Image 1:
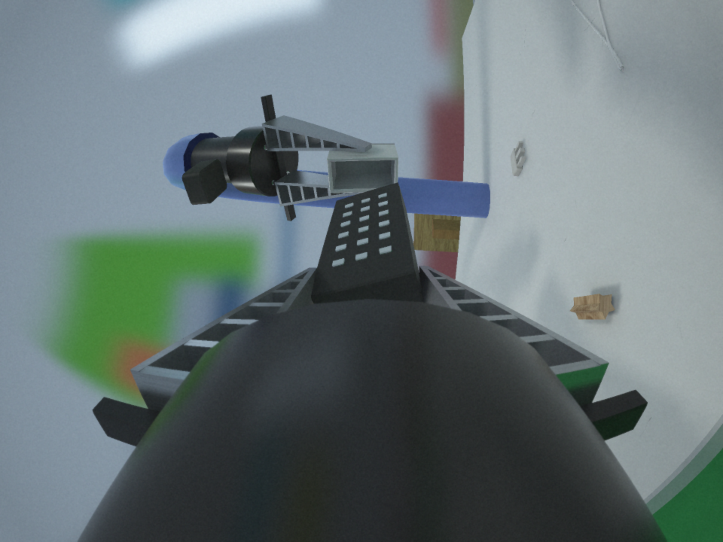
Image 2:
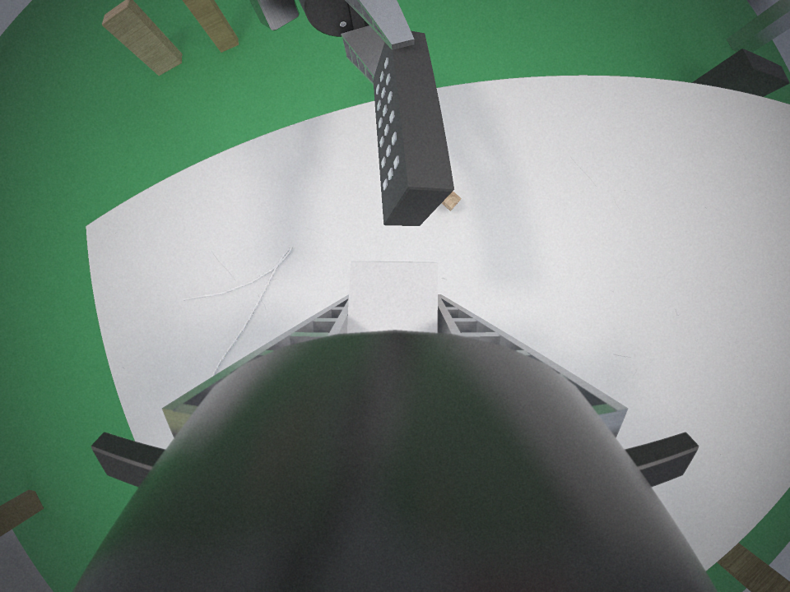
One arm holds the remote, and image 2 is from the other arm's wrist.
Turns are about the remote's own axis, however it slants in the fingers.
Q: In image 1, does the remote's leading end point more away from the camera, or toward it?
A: away
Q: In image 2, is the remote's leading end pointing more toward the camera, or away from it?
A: toward
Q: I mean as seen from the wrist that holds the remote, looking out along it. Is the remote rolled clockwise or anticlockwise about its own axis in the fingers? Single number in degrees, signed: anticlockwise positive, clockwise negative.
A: +17.3
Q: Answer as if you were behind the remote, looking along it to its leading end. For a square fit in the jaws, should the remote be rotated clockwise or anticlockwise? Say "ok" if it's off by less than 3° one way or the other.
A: clockwise
